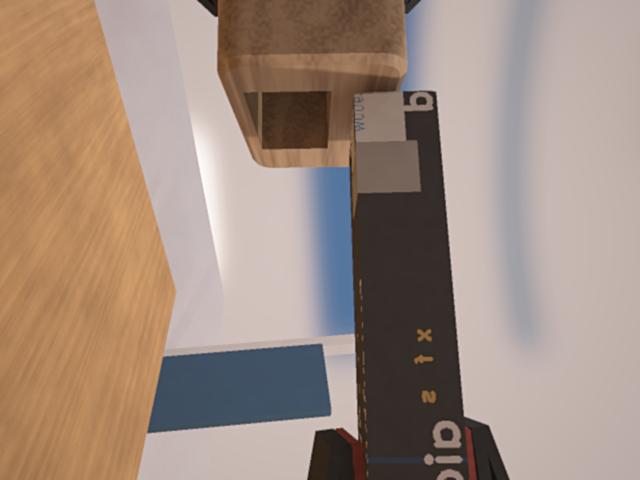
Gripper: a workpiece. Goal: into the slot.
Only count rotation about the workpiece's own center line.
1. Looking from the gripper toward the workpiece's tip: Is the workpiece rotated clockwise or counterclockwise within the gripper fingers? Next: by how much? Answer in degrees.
Counterclockwise, 14°
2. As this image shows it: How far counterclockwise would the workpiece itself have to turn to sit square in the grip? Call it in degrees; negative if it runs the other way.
-14
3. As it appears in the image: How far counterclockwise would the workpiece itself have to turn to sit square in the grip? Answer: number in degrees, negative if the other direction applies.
-14
